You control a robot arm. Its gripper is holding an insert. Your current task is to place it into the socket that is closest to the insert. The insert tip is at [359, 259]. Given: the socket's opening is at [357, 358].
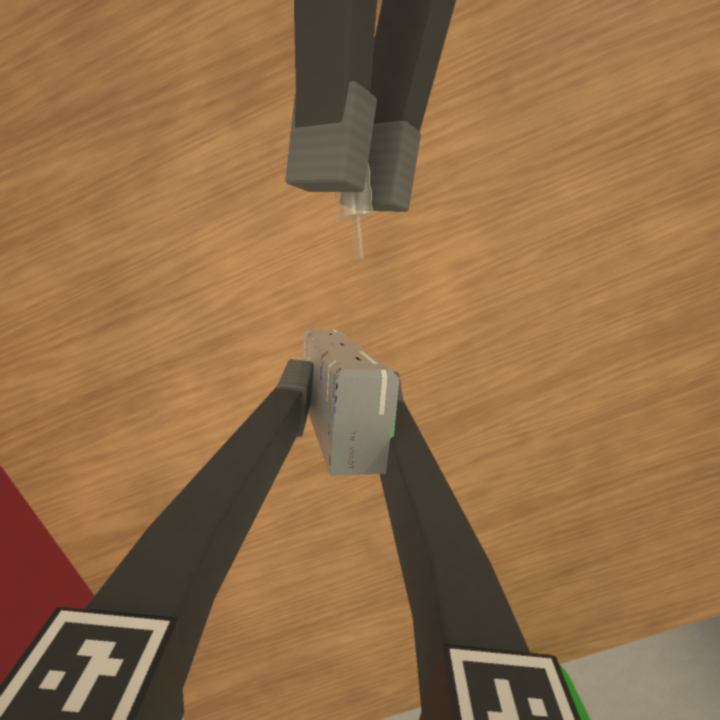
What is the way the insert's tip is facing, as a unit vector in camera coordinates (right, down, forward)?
[0.09, 0.97, 0.22]

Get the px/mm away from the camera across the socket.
0.6

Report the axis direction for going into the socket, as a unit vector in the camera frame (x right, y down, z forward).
[-0.08, 0.98, 0.19]

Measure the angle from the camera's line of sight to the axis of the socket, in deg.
79.0 degrees

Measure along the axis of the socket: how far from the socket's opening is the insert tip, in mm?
28.4 mm

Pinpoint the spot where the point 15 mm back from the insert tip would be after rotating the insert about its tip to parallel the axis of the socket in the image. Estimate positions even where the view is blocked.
[363, 203]

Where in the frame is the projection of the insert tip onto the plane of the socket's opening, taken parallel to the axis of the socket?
[351, 359]

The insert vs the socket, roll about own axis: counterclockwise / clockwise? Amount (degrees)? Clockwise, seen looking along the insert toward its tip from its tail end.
Unclear from this view: somewhere between 3.0 degrees clockwise and 26.0 degrees counterclockwise. I'd look again from closer, or from another side.

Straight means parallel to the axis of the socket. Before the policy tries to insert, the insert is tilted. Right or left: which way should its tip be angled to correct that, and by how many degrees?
Left, 9.8 degrees

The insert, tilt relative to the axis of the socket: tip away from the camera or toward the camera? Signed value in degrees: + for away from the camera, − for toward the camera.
1.9
